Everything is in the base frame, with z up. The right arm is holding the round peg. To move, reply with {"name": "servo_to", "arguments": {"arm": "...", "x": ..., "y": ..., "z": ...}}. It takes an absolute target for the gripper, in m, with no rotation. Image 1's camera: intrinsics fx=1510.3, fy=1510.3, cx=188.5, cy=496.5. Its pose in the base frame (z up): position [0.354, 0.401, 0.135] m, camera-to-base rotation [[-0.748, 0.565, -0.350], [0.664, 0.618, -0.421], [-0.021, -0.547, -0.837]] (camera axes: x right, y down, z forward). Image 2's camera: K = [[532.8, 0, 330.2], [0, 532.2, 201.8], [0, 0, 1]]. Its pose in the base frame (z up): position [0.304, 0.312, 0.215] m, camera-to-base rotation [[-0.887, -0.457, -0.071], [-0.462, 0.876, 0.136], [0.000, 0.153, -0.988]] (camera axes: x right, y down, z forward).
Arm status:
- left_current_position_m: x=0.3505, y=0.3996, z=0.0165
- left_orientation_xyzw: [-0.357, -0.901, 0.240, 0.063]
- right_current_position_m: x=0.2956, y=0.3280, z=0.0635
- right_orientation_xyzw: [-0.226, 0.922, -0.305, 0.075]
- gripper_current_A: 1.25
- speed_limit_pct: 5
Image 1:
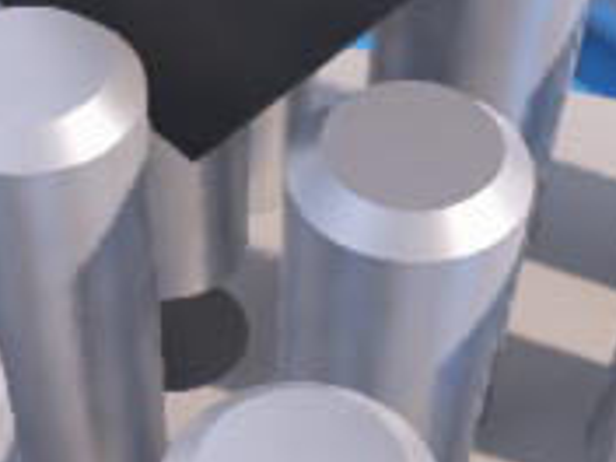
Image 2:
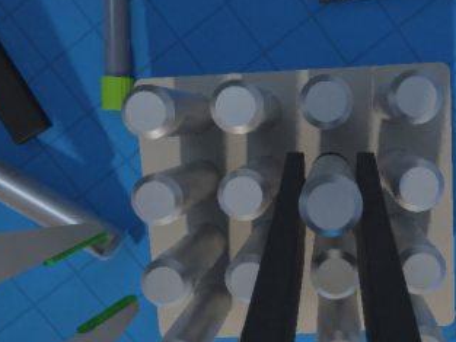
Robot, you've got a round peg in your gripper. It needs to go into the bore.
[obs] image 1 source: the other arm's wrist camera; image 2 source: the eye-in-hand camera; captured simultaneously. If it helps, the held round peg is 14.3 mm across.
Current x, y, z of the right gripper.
x=0.2956, y=0.3280, z=0.0635
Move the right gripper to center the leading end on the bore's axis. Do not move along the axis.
{"name": "servo_to", "arguments": {"arm": "right", "x": 0.2955, "y": 0.3280, "z": 0.0635}}
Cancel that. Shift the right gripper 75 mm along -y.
{"name": "servo_to", "arguments": {"arm": "right", "x": 0.2956, "y": 0.2530, "z": 0.0635}}
